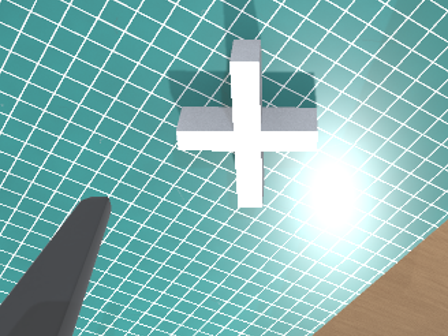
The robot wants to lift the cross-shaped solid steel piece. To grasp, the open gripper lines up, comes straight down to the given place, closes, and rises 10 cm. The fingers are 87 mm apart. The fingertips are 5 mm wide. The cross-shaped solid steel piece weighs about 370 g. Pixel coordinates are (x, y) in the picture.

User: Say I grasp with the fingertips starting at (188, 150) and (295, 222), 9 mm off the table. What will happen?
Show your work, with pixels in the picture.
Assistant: Way in: clear.
The fingers overlap it by 11 mm from their tips.
They only catch its edge, so the first finger pushes it aside.
Answer: A finger catches its edge, and pushes it aside.
